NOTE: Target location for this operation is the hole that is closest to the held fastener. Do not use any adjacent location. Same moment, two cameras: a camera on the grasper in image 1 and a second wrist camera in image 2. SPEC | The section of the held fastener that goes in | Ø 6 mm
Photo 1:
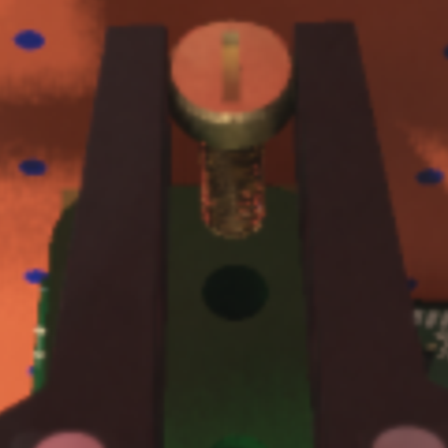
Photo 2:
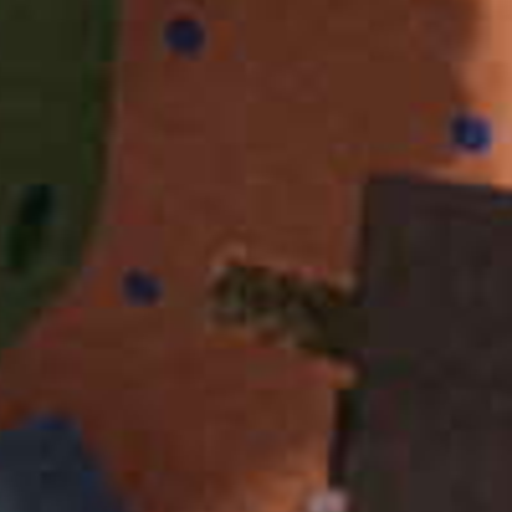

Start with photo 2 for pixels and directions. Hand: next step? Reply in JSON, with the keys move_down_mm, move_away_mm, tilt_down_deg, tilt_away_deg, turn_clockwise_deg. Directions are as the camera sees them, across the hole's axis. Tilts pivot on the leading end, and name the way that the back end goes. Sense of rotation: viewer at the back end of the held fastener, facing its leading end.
{"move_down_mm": -0.1, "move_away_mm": 0.1, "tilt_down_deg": 0, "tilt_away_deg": 0, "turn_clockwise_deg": 0}
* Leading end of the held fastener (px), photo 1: x=233, y=213
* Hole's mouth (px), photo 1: x=235, y=292
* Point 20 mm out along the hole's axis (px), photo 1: x=233, y=174
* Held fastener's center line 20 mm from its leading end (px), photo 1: x=231, y=83
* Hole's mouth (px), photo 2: x=29, y=228
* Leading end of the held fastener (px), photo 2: x=220, y=285
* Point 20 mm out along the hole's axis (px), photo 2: x=307, y=310
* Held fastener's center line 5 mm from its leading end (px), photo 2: x=290, y=306
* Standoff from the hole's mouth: 13.9 mm
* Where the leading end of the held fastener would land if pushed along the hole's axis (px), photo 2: x=28, y=229
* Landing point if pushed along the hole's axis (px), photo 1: x=235, y=293
